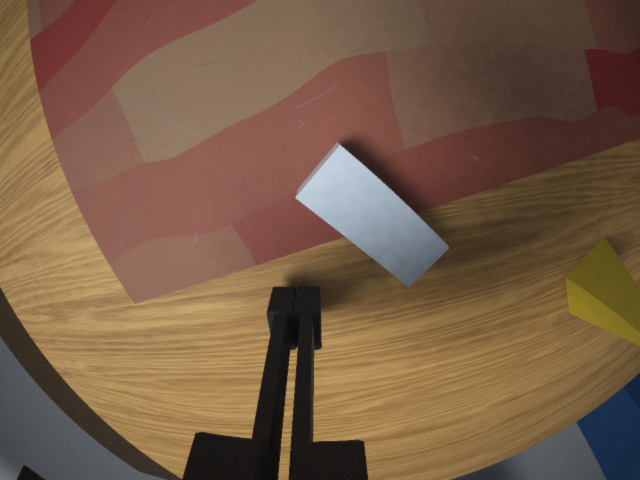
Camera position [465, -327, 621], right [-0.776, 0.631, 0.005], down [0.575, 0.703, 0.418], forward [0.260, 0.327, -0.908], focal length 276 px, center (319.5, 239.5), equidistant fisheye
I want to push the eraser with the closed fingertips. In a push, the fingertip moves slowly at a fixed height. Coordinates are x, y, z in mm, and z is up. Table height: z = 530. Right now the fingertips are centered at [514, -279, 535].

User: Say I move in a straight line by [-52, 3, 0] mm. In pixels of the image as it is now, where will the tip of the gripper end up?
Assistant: [415, 232]

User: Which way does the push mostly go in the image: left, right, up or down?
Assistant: right

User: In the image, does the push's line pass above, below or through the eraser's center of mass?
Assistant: Below it

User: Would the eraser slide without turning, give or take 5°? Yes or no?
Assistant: No

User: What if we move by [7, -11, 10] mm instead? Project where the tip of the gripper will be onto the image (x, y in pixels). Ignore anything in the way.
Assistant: [260, 312]
